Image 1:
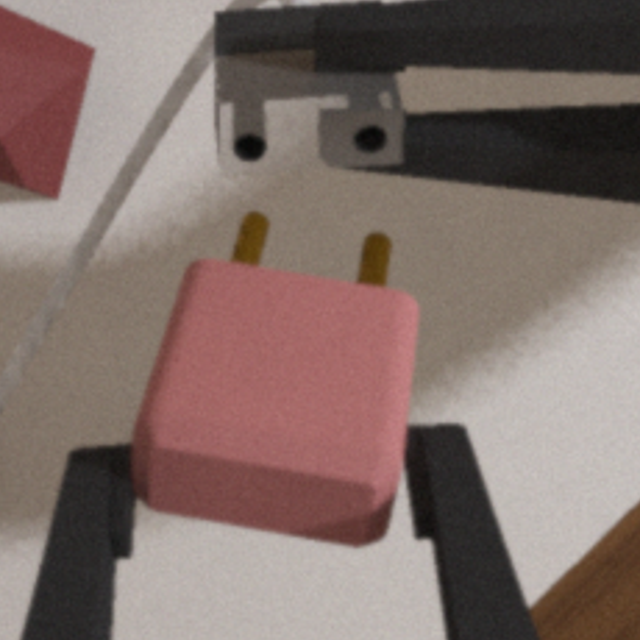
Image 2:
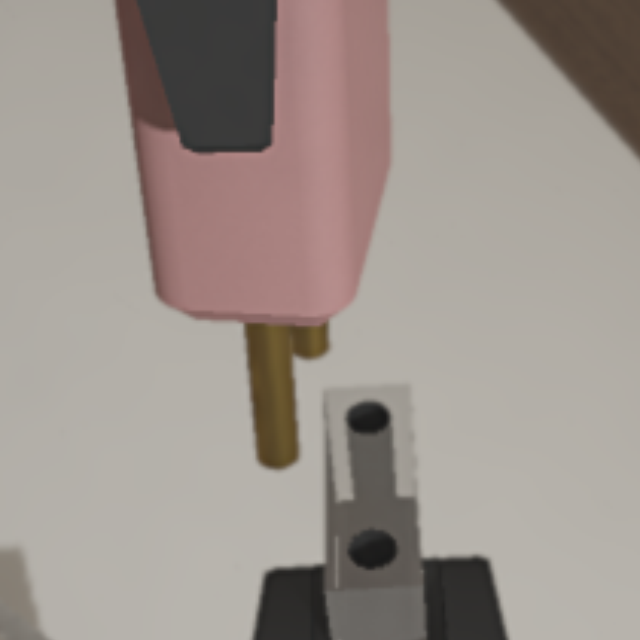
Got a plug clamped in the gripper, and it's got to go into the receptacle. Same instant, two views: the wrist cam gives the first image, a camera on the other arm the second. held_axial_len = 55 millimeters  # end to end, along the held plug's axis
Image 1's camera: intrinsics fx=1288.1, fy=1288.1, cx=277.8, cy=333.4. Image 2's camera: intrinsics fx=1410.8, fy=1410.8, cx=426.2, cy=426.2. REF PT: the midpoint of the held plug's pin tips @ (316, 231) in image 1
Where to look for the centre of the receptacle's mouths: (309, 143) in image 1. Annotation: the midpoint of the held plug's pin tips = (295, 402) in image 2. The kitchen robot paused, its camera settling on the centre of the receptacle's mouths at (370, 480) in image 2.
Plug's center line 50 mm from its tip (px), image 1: (265, 470)
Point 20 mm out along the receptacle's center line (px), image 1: (317, 222)
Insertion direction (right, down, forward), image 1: [-0.04, -0.68, 0.73]
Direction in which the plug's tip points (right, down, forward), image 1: [0.15, -0.66, 0.74]
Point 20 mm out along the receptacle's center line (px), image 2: (359, 353)
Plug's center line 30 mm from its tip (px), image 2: (276, 137)
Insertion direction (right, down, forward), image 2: [0.03, 0.67, 0.74]
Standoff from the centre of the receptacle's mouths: 13.3 mm
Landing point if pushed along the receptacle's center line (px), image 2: (307, 484)
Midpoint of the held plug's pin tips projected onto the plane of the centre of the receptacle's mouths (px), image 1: (312, 180)
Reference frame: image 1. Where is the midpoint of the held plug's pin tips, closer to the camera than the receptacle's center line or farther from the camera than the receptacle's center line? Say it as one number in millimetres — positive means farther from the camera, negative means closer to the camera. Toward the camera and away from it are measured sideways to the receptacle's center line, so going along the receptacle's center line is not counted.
+7.0
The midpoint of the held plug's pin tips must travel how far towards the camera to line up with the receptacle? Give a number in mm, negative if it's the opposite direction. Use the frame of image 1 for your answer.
+7.0
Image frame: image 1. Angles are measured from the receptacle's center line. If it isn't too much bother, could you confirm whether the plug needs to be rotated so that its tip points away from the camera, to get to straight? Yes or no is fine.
No
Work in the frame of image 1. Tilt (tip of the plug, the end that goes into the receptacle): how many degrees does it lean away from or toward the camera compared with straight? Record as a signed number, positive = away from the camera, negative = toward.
2°
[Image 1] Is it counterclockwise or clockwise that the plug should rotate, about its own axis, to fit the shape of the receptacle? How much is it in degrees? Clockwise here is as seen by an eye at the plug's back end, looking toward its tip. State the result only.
Counterclockwise, 9°
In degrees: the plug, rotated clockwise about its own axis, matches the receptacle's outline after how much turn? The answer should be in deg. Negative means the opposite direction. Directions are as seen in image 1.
-9
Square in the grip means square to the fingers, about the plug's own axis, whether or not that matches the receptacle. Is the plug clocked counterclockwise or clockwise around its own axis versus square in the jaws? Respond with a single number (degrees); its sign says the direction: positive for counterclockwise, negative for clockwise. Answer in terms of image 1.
-9
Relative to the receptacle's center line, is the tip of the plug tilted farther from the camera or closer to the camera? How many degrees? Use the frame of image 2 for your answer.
Closer, 11°
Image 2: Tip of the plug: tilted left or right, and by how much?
Left by 3°
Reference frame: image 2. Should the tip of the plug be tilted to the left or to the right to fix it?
The tip should be tilted to the right.
